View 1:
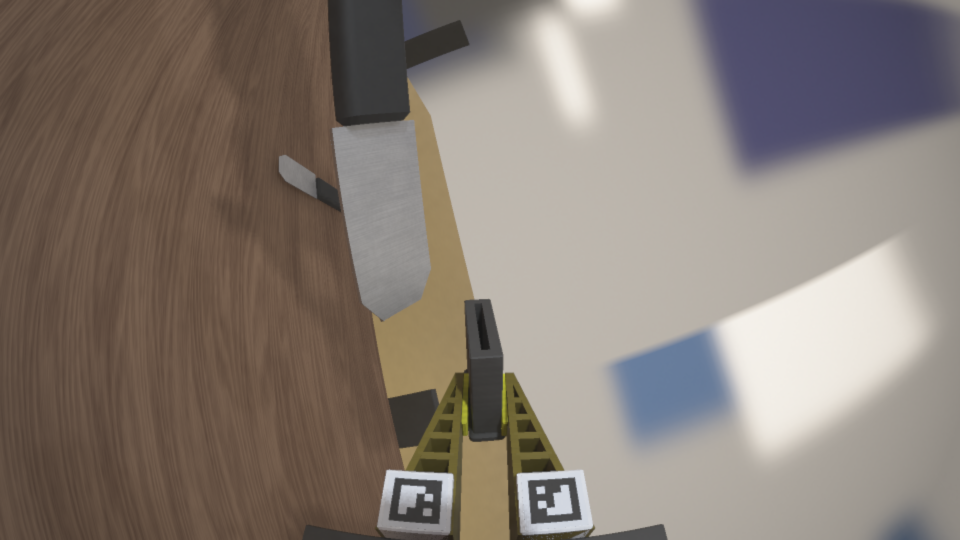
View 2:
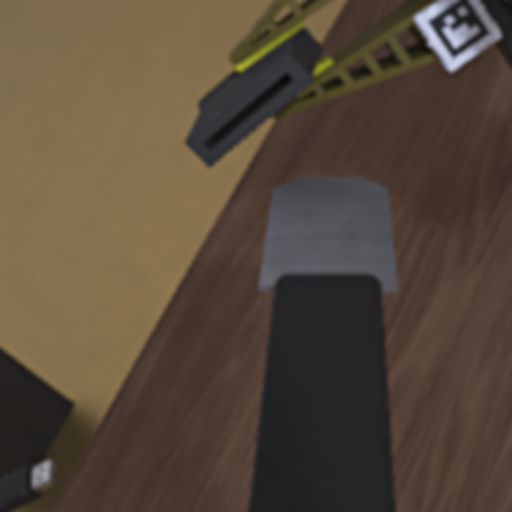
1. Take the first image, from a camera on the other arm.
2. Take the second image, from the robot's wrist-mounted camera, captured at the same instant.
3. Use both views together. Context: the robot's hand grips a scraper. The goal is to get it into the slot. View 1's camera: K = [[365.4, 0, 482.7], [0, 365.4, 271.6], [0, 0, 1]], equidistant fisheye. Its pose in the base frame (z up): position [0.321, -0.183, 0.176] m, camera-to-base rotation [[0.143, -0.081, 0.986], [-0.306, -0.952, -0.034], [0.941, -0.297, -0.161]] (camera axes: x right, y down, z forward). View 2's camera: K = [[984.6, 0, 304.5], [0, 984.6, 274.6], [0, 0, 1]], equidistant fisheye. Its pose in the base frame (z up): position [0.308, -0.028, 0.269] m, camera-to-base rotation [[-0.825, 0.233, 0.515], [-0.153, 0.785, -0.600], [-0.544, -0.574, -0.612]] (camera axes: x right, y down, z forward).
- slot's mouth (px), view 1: [481, 324]
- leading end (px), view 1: [402, 309]
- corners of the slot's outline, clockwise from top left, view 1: [474, 303], [481, 303], [490, 349], [481, 350]
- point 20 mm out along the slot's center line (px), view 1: [480, 267]
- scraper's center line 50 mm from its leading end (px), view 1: [376, 133]
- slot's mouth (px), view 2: [247, 112]
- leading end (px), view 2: [330, 178]
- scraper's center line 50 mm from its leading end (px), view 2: [328, 282]
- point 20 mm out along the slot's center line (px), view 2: [239, 136]
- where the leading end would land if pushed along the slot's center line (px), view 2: [331, 163]
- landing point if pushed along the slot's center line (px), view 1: [406, 340]

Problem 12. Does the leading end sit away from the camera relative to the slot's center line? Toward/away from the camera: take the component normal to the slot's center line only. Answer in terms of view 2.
yes

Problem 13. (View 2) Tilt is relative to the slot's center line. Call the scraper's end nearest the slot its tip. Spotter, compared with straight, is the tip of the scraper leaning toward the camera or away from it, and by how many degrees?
Toward the camera, 4°

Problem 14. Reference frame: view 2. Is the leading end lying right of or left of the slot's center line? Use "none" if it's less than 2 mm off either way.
right

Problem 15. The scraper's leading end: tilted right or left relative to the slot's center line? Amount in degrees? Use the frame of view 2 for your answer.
left, 1°

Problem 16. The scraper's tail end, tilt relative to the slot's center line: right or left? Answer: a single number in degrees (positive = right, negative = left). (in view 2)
1

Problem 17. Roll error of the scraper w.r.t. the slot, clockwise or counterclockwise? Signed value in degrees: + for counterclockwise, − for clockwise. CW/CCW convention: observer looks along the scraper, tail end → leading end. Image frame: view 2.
-40

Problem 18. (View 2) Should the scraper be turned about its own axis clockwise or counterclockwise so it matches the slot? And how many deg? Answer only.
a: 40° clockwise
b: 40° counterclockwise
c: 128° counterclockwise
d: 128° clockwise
b

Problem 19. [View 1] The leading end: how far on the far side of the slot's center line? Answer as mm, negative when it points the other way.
-6.2

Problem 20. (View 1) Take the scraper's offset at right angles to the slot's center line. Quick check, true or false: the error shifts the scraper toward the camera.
True

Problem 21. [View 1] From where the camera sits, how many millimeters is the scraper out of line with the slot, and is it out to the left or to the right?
23.9 mm, to the left
